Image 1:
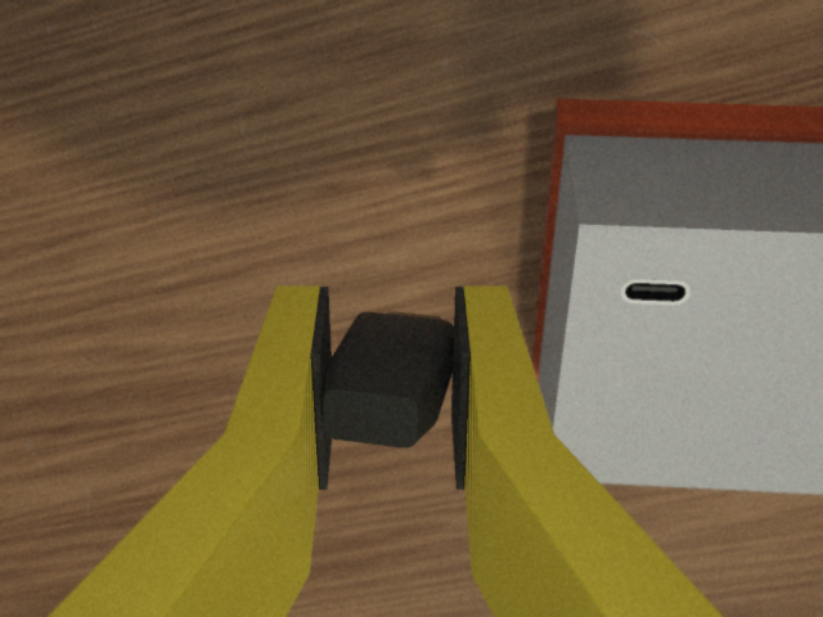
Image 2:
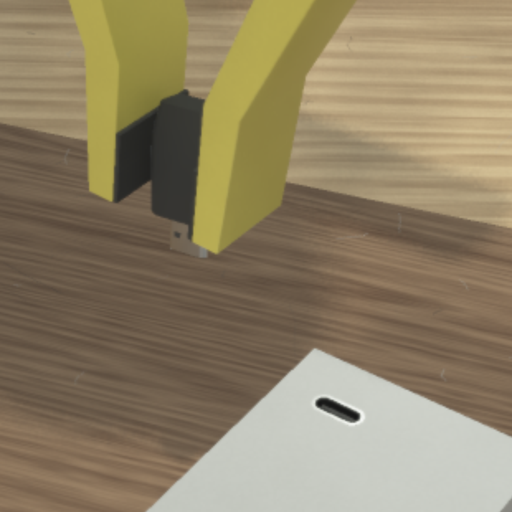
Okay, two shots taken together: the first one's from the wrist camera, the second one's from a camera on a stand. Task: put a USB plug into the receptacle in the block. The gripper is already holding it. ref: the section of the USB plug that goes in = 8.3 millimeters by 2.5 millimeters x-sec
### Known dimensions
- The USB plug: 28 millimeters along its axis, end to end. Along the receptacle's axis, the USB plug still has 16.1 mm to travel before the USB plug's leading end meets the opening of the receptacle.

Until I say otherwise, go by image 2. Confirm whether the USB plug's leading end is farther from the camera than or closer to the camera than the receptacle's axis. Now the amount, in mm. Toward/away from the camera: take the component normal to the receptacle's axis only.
Farther, 24 mm
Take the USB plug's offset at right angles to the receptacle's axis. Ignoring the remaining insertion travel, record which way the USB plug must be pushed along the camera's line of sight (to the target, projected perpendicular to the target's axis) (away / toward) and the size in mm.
Toward, 24 mm
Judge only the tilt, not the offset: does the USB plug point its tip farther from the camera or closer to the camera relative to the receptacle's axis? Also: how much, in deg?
Closer, 16°
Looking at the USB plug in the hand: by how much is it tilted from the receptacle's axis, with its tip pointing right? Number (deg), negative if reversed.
-2
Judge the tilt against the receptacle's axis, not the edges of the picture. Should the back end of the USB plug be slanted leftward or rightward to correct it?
It should be slanted leftward.
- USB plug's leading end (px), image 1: (414, 321)
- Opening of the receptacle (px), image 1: (655, 292)
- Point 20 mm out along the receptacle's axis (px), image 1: (677, 378)
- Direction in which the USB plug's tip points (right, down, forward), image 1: [0.18, -0.36, 0.91]
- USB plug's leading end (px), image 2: (189, 252)
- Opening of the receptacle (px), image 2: (338, 410)
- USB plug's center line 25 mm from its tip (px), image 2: (192, 119)
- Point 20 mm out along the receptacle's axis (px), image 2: (340, 322)
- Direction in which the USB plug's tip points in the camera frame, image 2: [-0.05, 0.92, 0.39]
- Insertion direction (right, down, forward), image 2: [-0.02, 0.78, 0.63]
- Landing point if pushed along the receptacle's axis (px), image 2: (192, 321)
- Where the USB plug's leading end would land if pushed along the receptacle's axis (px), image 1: (420, 256)
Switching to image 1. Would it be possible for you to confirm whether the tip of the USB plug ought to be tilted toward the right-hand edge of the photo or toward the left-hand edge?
It ought to be tilted toward the left-hand edge.
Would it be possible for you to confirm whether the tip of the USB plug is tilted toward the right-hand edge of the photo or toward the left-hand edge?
It is tilted toward the right-hand edge.
